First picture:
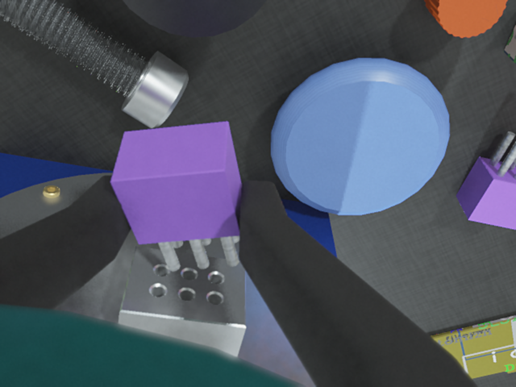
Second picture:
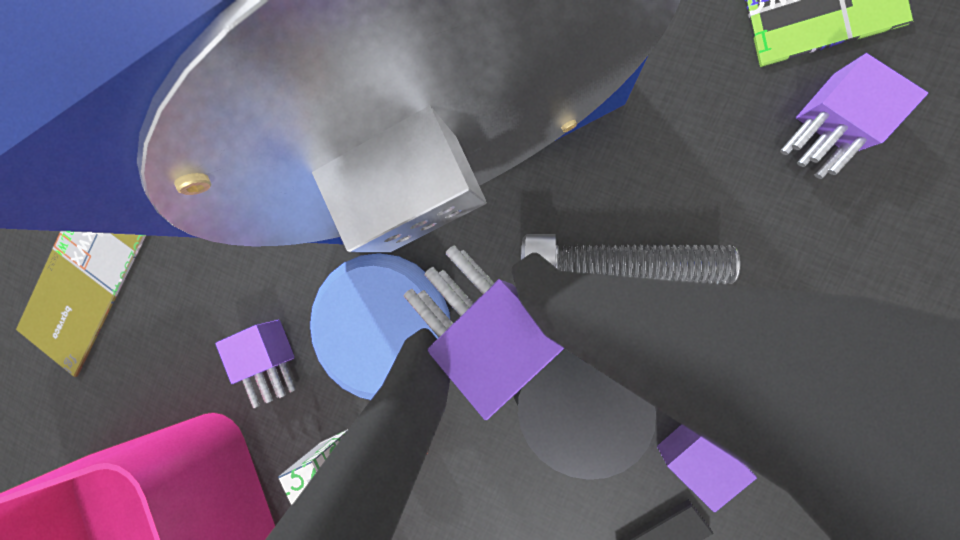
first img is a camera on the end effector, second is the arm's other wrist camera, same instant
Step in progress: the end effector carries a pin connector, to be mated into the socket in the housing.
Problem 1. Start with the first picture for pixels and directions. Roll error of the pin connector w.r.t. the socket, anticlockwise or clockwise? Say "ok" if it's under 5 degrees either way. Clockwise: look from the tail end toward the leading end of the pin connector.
ok
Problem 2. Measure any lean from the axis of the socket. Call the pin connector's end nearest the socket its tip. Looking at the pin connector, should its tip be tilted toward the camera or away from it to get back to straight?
toward
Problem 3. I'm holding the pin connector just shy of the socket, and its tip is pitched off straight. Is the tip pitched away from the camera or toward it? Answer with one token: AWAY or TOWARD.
AWAY
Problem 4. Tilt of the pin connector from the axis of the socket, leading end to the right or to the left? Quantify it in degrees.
19 degrees right
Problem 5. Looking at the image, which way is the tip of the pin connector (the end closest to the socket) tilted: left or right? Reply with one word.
right
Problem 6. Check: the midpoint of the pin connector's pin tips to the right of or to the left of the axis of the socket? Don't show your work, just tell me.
right
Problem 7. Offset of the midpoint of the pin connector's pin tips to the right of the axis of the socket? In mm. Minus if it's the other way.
2.7
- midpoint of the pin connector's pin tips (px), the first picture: (204, 252)
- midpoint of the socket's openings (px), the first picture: (188, 283)
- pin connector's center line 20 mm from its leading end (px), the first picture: (188, 202)
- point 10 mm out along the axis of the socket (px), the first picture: (193, 258)
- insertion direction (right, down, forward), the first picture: [-0.21, 0.78, 0.58]
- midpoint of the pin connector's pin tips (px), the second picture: (434, 272)
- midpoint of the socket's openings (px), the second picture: (423, 225)
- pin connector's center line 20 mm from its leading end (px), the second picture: (483, 327)
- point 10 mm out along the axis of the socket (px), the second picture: (439, 259)
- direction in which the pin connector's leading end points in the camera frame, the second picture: [-0.66, -0.71, 0.25]
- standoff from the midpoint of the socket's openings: 12.9 mm
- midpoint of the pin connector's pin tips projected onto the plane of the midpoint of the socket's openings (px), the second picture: (415, 230)
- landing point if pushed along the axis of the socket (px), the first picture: (197, 285)
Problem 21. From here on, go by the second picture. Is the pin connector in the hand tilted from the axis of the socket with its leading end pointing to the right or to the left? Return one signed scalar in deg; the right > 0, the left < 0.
-16
